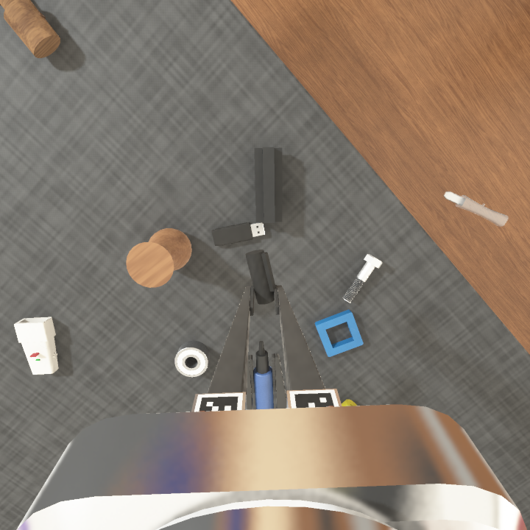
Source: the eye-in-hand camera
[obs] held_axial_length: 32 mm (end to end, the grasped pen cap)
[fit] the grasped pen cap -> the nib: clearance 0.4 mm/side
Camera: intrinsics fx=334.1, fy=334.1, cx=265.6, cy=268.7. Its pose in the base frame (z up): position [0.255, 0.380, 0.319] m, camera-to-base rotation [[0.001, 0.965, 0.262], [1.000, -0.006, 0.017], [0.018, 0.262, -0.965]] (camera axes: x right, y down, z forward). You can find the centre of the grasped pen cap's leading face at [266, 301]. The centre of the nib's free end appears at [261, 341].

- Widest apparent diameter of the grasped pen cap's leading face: 18 px
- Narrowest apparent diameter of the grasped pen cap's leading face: 6 px
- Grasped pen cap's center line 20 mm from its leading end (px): [258, 270]
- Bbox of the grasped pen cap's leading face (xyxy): [257, 297, 275, 304]
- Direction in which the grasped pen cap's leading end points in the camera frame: [0.23, 0.94, 0.24]
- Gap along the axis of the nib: 30.8 mm
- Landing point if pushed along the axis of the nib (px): [268, 343]
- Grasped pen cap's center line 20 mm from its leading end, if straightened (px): [265, 271]

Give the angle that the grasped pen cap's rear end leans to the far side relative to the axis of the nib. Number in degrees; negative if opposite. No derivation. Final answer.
7

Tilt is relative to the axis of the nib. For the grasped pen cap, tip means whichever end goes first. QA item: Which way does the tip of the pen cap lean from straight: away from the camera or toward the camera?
The tip leans 7° toward the camera.

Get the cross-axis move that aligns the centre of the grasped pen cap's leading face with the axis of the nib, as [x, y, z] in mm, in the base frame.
[0.0, -4.7, -2.0]

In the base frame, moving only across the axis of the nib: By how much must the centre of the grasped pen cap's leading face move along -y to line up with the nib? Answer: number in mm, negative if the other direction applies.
4.7

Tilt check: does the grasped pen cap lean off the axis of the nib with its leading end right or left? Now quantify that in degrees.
11 deg right

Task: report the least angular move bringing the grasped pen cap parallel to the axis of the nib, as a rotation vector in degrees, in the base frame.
[-1, 7, -11]
